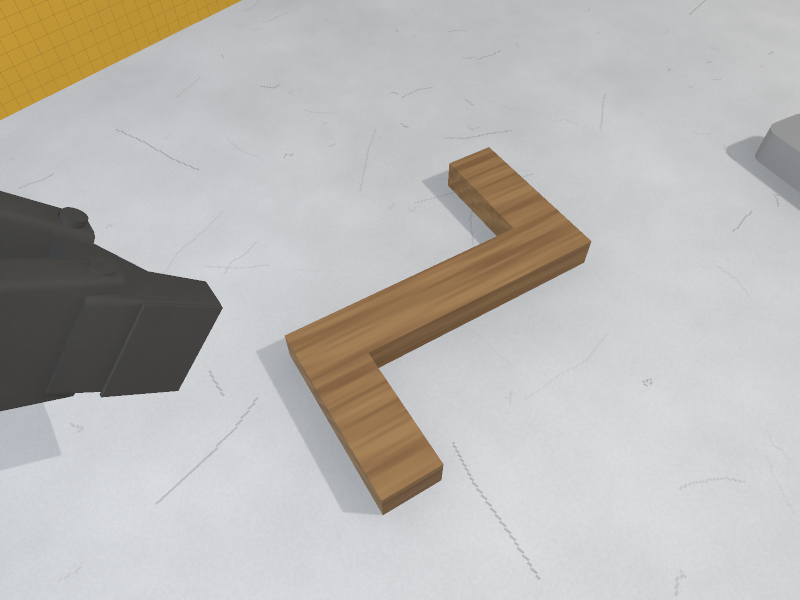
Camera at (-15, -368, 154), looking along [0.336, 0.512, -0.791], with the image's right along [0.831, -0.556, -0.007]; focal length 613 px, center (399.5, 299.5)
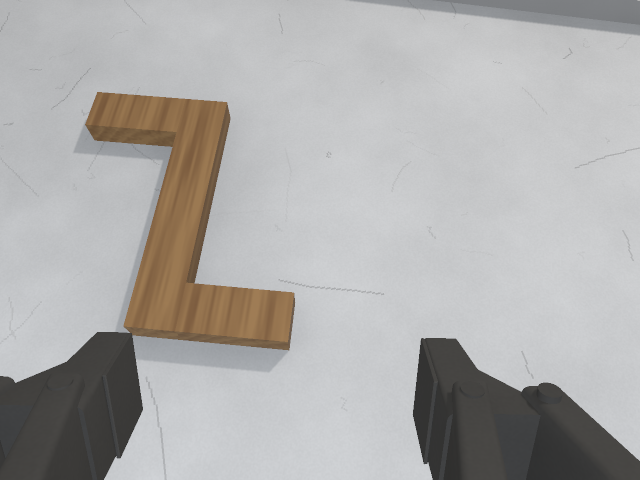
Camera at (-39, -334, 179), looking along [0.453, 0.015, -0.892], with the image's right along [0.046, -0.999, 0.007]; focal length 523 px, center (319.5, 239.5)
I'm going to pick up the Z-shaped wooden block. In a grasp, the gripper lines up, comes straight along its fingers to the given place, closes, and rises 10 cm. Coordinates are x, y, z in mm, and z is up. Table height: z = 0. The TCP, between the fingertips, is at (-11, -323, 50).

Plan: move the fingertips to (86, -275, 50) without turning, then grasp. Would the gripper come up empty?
Yes.

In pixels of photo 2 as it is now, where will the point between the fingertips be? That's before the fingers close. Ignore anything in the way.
(157, 73)

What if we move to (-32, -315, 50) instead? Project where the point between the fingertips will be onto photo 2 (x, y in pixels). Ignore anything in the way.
(233, 468)

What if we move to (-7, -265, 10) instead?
(105, 381)

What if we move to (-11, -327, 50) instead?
(292, 375)

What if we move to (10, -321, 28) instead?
(281, 320)
